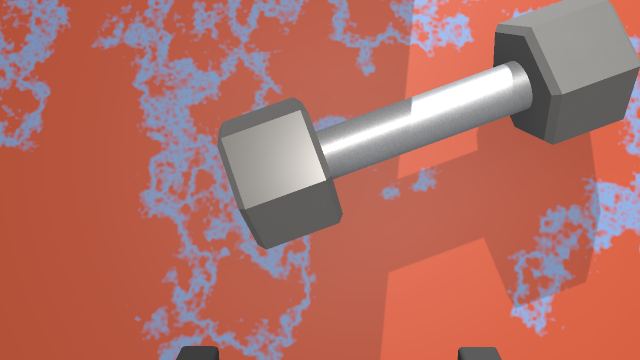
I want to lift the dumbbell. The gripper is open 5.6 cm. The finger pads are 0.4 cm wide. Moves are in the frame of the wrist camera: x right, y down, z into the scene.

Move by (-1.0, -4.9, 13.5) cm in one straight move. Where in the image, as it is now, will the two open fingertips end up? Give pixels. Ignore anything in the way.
(249, 166) and (366, 165)

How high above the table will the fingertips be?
2.3 cm

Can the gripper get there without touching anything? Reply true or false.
false

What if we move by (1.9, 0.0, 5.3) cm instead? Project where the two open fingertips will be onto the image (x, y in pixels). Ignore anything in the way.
(306, 307) and (475, 307)
